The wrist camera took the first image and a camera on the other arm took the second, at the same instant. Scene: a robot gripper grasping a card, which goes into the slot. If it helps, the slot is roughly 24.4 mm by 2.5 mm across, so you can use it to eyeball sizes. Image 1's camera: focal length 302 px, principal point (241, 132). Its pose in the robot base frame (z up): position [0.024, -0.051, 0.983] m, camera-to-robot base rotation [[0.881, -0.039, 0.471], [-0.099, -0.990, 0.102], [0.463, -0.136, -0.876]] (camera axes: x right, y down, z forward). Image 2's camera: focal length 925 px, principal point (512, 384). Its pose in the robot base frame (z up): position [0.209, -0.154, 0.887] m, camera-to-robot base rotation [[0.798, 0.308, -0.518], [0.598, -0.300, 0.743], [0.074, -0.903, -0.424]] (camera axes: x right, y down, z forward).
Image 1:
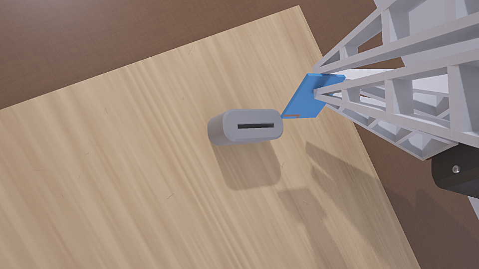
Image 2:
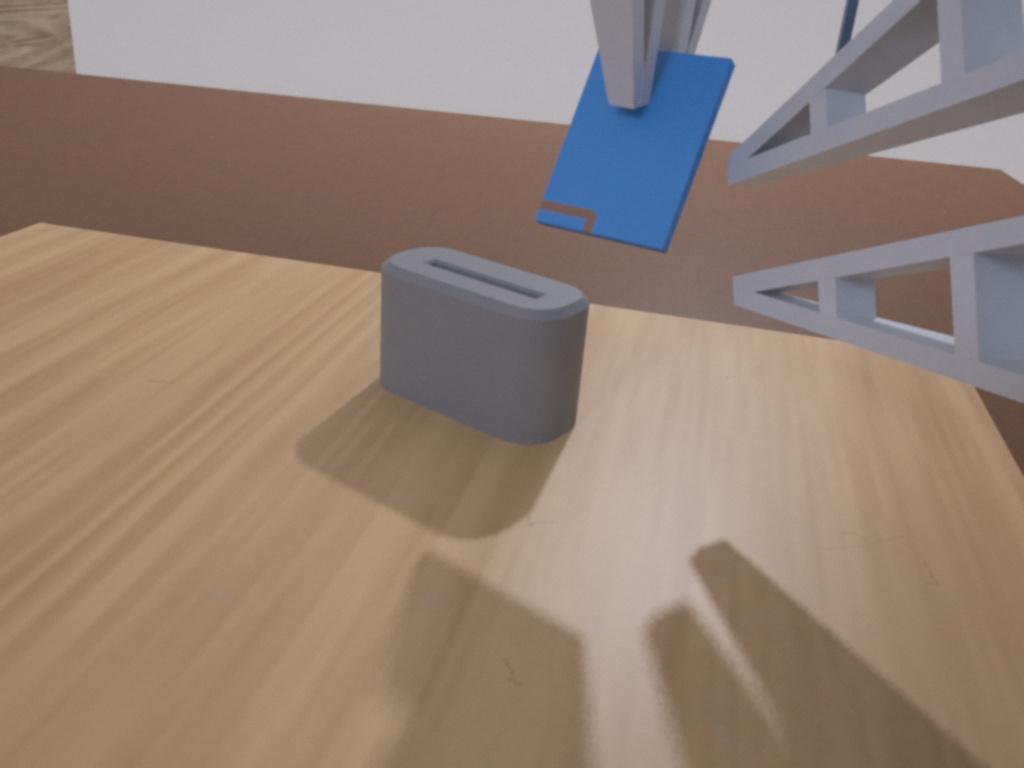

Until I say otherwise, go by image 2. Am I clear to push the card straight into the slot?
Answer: Not yet. Swing the card's tail end 15.2° left and 27.1° toward the camera, pivoting on its leading end. Shift the card 18.8 mm left and 9.5 mm away from the camera. Then slide it straight in.
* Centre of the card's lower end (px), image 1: (298, 117)
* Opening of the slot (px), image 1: (257, 125)
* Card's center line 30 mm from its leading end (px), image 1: (325, 78)
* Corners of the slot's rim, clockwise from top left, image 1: (238, 124), (274, 123), (274, 127), (238, 128)
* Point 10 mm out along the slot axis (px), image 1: (266, 122)
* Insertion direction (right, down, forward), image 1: [-0.46, 0.14, 0.88]
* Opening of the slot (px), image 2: (482, 277)
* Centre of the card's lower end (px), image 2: (598, 236)
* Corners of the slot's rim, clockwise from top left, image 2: (426, 262), (435, 260), (543, 294), (534, 297)
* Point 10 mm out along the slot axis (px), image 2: (486, 222)
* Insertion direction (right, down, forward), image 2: [-0.07, 0.90, 0.42]
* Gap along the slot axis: 11.9 mm
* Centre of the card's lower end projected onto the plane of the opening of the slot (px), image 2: (590, 305)
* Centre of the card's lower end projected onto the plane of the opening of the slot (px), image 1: (286, 120)
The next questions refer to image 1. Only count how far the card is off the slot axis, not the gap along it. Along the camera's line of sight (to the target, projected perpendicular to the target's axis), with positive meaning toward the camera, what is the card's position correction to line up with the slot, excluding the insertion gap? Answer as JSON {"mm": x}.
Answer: {"mm": 21.0}
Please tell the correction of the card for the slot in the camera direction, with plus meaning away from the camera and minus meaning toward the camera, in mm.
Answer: -21.0 mm
